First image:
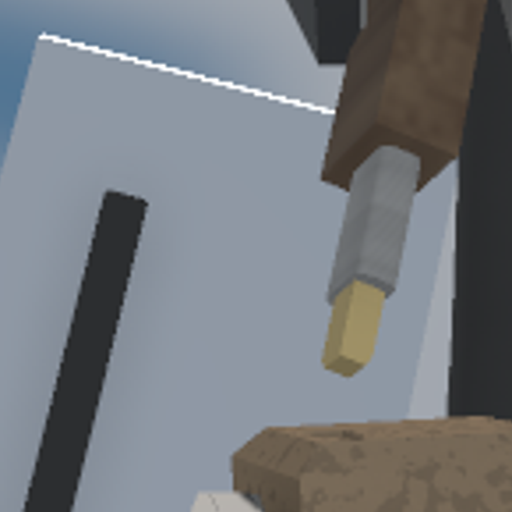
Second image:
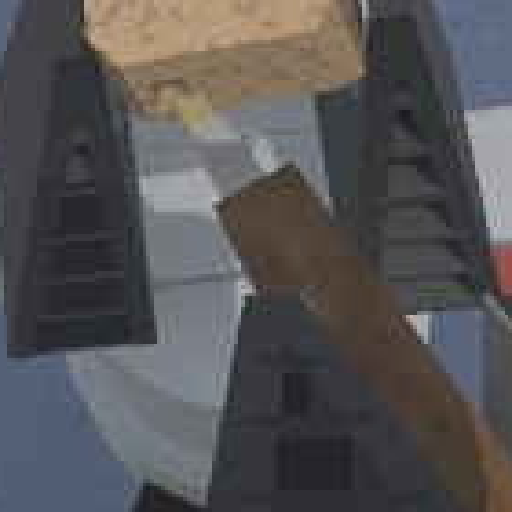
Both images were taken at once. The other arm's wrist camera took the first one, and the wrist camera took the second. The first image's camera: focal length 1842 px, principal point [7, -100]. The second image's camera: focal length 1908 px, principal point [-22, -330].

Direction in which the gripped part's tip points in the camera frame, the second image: [-0.27, -0.34, 0.90]
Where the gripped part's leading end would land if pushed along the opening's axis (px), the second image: [188, 67]
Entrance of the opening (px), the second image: [170, 93]
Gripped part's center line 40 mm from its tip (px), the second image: [380, 387]
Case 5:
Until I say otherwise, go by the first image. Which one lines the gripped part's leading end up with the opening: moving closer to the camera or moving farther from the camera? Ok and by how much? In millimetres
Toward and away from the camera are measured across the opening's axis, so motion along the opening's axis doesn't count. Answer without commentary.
Closer, 5.4 mm
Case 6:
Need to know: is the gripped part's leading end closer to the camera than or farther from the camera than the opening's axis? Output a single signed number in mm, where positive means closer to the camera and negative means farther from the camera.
-5.4
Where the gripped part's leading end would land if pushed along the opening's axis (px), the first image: [348, 426]
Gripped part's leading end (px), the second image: [192, 112]
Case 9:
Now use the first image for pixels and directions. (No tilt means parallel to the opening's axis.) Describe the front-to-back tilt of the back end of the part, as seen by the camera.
Leaning away from the camera
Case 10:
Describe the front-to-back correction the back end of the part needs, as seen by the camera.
Leaning toward the camera
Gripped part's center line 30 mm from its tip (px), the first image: [405, 78]
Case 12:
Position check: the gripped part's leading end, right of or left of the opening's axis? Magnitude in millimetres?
Right, 1.2 mm
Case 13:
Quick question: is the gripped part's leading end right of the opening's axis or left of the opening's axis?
Right
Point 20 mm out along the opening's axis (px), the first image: [319, 188]
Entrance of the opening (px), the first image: [334, 433]
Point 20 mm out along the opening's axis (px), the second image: [188, 283]
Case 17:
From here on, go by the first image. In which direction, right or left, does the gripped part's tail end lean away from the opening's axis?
Right
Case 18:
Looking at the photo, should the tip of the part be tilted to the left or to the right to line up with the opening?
To the right.
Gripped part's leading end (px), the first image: [344, 367]
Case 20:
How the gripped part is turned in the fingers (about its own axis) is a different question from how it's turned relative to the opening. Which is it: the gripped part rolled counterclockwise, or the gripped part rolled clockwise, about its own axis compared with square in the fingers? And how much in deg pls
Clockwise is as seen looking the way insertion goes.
Can't tell exactly from this view: somewhere between 18° counterclockwise and 49° counterclockwise. I'd look again from closer, or from another side.
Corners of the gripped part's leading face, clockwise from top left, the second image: [176, 104], [196, 93], [209, 120], [189, 131]
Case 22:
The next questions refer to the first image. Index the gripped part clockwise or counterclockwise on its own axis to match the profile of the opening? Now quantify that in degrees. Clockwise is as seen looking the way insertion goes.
Hard to tell from this view: somewhere between 4° clockwise and 27° counterclockwise. A closer look or another angle would help.
